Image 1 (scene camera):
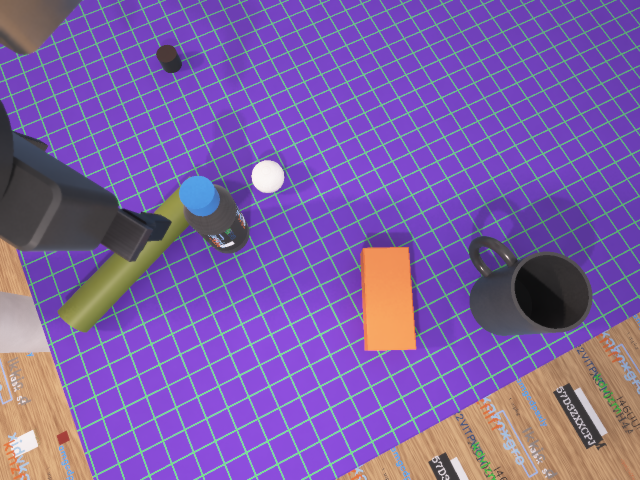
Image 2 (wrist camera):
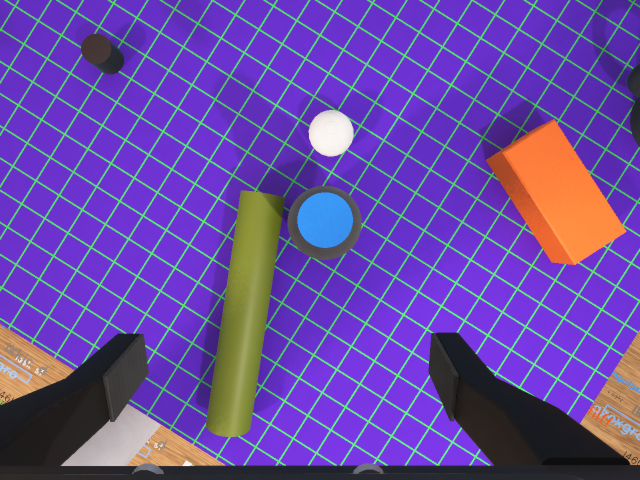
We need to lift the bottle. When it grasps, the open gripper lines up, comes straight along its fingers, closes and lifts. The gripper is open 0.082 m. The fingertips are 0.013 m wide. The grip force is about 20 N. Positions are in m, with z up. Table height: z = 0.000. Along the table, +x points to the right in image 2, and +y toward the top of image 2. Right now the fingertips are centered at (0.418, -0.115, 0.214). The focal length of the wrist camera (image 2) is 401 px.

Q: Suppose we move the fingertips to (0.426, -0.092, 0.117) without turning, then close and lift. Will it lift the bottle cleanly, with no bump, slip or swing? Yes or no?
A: No

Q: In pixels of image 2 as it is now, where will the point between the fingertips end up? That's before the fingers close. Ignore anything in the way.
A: (319, 256)

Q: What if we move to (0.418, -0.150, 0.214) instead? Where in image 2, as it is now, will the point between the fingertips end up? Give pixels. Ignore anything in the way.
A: (288, 472)

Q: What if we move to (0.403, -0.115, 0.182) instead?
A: (255, 327)

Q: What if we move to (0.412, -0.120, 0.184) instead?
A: (279, 341)

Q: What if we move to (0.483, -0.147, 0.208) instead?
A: (504, 452)

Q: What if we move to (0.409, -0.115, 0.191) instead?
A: (268, 333)

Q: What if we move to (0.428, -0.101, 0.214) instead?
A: (323, 305)

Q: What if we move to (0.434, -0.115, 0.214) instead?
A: (343, 353)
